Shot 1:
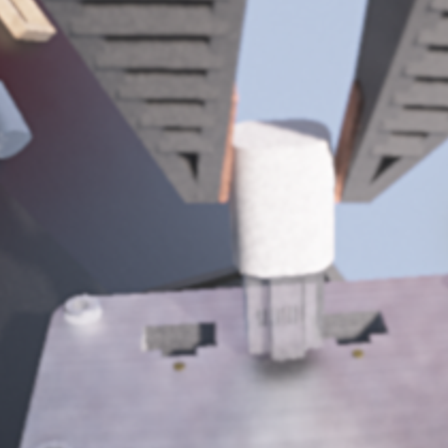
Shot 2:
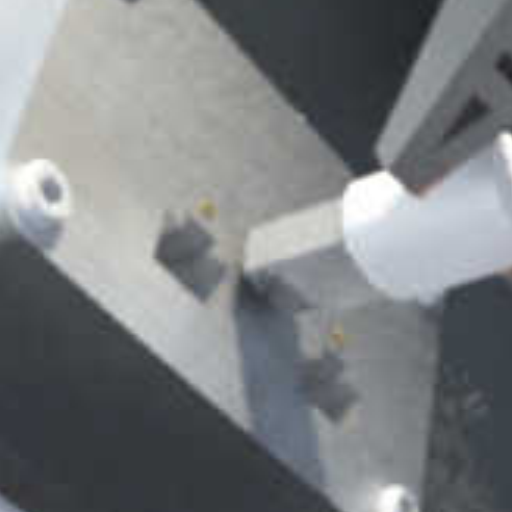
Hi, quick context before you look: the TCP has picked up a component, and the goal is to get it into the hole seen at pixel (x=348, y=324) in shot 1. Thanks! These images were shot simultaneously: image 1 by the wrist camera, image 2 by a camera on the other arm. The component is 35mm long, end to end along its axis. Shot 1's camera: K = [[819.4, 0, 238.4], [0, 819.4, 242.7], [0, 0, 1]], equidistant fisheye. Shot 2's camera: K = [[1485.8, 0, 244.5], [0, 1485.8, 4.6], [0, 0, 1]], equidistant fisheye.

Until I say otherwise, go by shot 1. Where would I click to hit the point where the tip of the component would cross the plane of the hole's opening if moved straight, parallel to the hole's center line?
(283,350)
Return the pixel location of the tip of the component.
(283,339)
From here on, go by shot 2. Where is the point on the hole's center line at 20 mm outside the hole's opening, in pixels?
(334,216)
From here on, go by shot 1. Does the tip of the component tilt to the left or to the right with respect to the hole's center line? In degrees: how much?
0°
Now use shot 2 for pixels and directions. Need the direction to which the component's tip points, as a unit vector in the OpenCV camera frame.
[-0.79, 0.35, 0.50]
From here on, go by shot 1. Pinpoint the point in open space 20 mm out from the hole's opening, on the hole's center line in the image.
(351,217)
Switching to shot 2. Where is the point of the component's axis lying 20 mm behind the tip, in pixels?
(412,231)
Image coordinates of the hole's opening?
(192,264)
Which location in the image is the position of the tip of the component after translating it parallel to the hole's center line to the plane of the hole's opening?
(259,281)
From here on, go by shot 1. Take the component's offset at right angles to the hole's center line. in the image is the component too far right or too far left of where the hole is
too far left
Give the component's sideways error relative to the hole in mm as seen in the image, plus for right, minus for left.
-10.6 mm
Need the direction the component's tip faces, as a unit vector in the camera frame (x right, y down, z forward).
[0.04, 0.88, 0.47]
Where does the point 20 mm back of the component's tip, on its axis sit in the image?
(281,227)
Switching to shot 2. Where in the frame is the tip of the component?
(273,277)
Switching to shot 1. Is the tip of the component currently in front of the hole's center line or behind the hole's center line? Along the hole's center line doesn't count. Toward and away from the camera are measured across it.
in front
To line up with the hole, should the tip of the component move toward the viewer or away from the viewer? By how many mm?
7.5 mm away
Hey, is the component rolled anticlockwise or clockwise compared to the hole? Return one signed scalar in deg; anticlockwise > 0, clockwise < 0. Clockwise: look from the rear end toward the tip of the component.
2
